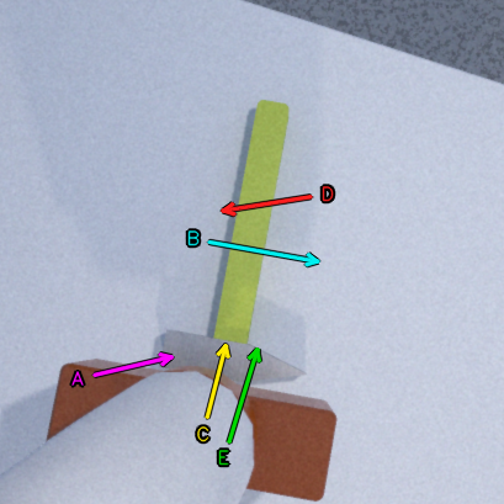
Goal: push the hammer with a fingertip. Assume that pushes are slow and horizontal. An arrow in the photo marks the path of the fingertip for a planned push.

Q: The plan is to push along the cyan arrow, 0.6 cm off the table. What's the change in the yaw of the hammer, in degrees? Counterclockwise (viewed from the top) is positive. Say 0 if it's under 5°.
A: -47
